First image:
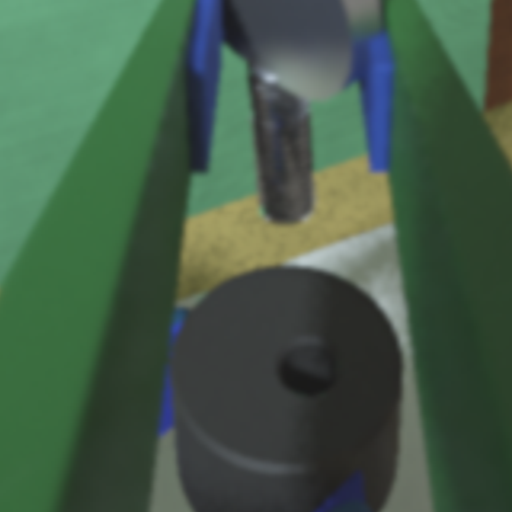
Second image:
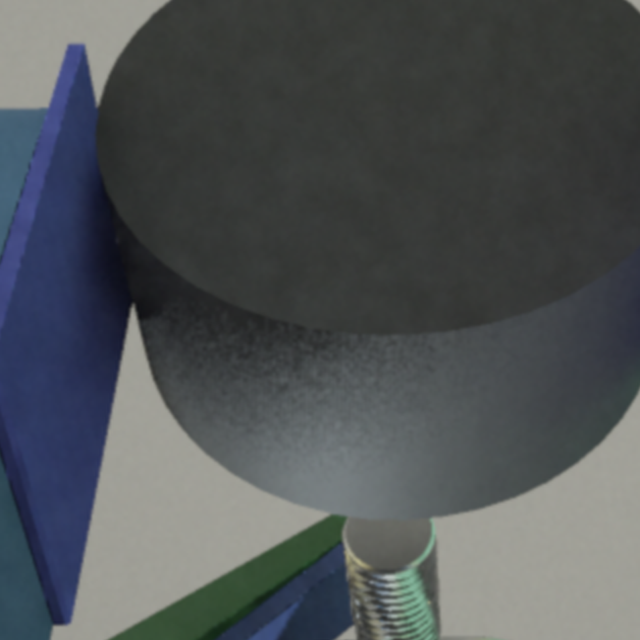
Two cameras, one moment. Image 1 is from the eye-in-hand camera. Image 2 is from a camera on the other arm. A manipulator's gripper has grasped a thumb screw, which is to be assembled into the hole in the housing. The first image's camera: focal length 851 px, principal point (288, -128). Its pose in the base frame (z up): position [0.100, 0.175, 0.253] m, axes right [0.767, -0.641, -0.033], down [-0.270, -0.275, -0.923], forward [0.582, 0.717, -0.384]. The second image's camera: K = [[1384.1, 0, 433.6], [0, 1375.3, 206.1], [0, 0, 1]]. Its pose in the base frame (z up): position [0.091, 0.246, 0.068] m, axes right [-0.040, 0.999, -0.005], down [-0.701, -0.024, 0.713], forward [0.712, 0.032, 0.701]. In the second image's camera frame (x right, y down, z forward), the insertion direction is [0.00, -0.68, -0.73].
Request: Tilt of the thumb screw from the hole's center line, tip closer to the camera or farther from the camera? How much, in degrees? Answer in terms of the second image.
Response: farther, 2 degrees
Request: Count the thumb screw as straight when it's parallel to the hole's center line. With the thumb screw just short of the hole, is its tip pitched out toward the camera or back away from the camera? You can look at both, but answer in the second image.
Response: Back away from the camera
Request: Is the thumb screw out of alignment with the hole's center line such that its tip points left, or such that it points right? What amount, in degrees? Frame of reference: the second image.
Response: left, 1 degree
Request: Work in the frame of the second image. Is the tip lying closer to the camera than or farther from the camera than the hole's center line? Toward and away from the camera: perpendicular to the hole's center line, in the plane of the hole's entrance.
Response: closer
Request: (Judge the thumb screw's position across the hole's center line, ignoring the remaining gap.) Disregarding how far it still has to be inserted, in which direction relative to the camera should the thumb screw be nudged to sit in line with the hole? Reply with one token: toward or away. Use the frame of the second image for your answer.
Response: away
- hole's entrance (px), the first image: (309, 365)
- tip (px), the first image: (287, 205)
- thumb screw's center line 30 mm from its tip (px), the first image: (273, 11)
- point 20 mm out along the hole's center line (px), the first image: (309, 260)
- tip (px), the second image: (389, 531)
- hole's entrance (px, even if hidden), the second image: (344, 291)
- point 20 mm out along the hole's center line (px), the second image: (356, 451)
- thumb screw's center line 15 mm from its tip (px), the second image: (397, 620)
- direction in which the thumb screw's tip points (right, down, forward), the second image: [-0.03, -0.71, -0.70]
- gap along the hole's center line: 29 mm
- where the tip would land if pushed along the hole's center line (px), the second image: (379, 313)
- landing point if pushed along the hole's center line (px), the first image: (288, 362)
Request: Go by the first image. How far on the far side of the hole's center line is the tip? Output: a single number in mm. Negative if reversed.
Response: 0
